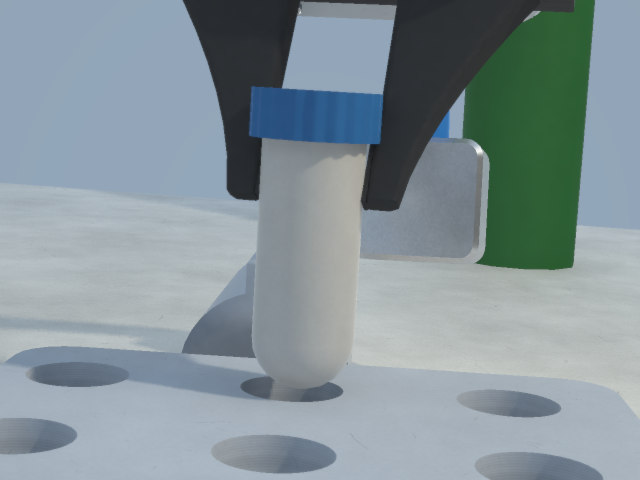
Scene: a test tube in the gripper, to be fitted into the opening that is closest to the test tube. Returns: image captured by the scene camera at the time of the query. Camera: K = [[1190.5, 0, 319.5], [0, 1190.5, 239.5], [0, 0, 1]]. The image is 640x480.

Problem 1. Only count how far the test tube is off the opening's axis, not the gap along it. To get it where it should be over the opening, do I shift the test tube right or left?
left
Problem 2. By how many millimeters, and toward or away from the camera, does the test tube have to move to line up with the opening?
4 mm away from the camera.
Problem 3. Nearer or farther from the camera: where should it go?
farther
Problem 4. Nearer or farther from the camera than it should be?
nearer
